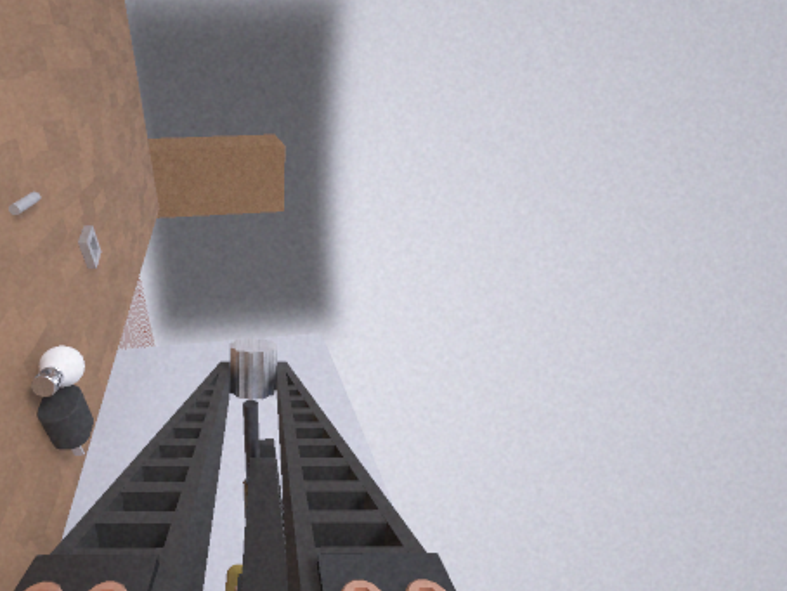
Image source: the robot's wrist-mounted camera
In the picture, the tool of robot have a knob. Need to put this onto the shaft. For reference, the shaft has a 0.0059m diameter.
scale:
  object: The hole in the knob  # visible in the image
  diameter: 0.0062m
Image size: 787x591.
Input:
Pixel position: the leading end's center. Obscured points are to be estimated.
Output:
(252, 390)
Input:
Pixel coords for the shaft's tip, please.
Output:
(250, 403)
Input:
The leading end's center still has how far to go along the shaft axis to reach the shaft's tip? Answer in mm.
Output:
6.9 mm
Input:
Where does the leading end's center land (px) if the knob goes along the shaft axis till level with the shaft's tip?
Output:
(253, 406)
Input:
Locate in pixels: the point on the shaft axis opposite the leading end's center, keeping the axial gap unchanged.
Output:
(249, 387)
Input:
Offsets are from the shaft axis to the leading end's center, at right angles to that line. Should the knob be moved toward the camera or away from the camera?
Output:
away from the camera
